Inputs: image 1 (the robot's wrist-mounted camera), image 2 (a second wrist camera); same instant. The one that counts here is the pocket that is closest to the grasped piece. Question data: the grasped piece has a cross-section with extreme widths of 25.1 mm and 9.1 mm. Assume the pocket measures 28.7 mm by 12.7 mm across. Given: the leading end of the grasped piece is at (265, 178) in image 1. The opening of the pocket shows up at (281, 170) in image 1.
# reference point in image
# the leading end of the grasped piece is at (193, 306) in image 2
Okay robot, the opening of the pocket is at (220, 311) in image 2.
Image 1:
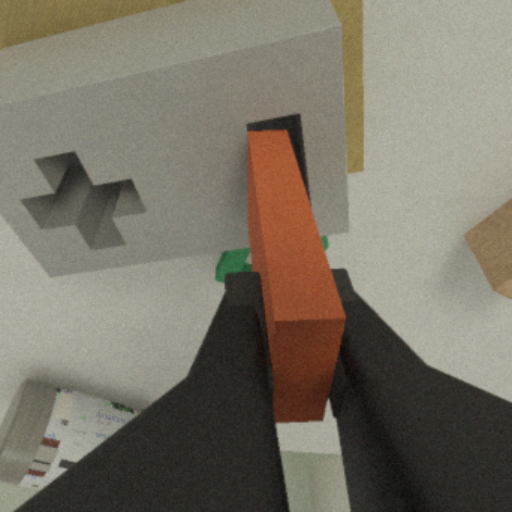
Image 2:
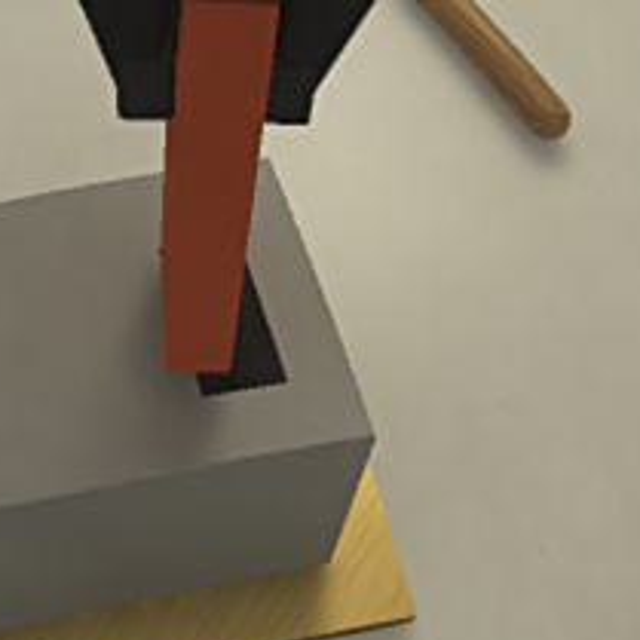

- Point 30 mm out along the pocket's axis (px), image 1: (291, 252)
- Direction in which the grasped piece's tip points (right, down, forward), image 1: [-0.03, -0.65, 0.76]
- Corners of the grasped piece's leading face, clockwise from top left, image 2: (160, 246), (220, 248), (229, 372), (164, 371)
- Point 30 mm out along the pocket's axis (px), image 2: (229, 172)
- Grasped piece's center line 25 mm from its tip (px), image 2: (204, 177)
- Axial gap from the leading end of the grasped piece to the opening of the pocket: 2.5 mm
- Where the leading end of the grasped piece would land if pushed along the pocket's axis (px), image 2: (193, 316)
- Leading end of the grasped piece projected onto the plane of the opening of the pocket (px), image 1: (265, 173)
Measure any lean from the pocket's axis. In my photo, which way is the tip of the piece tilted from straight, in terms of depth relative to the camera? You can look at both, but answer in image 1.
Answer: Away from the camera
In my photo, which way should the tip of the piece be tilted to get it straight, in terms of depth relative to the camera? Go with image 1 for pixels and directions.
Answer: Toward the camera
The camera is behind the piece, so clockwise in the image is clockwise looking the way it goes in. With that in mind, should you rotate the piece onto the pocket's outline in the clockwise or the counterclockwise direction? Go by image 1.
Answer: Rotate it in the counterclockwise direction.
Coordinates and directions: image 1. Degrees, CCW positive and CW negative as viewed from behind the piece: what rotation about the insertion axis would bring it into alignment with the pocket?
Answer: 11.5°
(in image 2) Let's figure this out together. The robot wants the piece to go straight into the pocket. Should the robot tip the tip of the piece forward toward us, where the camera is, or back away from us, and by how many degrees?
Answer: Back away from us, 5.8 degrees.
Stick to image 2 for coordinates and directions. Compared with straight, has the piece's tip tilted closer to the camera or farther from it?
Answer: Closer to the camera.
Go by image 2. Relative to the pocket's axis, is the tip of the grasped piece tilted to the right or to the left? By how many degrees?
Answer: 2.3° left
